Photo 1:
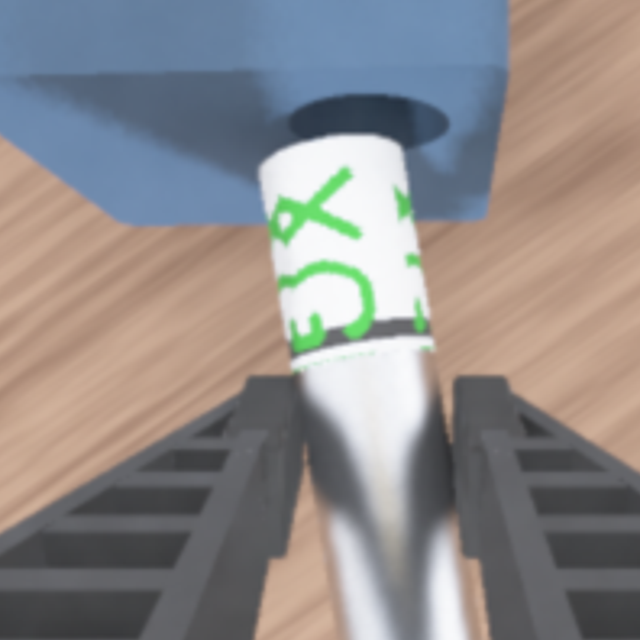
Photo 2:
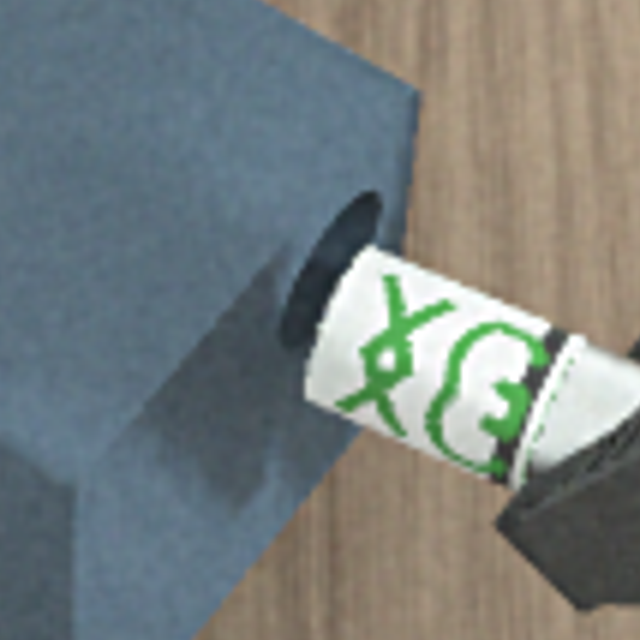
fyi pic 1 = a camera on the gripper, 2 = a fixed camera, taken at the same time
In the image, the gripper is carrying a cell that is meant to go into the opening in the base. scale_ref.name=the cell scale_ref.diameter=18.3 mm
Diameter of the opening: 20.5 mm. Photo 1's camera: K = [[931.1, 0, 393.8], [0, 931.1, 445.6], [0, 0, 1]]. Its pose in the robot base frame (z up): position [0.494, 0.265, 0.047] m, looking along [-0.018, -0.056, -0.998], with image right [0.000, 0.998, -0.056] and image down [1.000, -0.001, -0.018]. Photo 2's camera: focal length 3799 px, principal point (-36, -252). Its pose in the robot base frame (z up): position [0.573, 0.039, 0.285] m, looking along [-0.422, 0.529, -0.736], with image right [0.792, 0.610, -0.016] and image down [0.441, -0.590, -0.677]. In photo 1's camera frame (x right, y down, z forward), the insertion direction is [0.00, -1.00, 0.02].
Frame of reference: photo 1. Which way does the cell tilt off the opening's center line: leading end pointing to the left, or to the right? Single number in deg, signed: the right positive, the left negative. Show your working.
Leading end at (330, 160)
50 mm back along its center line: (394, 547)
If it were straight, that would be at (329, 553)
The difference has a component of 64.8 px to the right
At about 7.89 px/mm, that's 64.8 / 7.89 = 8.2 mm
Its tail end leans asin(8.2 / 50) = 9° that way, so its leading end points to the left
Answer: -9
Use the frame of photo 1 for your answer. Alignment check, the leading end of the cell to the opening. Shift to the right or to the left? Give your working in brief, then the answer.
Leading end at (330, 160), opening at (368, 125)
Gap along the axis ≈ 4.1 mm
Pushed straight in, it lands at (330, 128)
Its miss has a component of 38.5 px to the left
Scale that way ≈ 7.88 px/mm
Offset = 38.5 / 7.88 = 4.9 mm
Answer: Right
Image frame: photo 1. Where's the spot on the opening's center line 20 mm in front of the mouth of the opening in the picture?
(368, 283)
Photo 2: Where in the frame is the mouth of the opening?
(331, 269)
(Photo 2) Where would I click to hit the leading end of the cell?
(336, 322)
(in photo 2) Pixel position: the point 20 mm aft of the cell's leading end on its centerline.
(503, 394)
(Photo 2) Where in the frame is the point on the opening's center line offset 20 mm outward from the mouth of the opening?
(482, 360)
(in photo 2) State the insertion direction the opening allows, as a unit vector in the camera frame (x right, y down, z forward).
[-0.79, -0.44, 0.42]
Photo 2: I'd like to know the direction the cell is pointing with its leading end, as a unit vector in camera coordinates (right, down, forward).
[-0.88, -0.35, 0.32]
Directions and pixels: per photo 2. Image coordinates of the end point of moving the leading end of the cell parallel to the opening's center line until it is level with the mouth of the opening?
(305, 303)
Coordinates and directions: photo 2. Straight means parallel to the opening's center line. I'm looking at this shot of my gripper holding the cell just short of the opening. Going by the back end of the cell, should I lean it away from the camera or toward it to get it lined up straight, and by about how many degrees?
Toward the camera, 6°
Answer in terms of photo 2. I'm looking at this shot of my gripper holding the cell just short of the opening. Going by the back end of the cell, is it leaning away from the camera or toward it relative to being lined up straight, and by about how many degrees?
Away from the camera, 6°
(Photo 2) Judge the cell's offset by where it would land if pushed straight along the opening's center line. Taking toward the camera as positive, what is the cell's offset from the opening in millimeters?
1.9 mm
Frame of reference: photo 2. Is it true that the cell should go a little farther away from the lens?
Yes
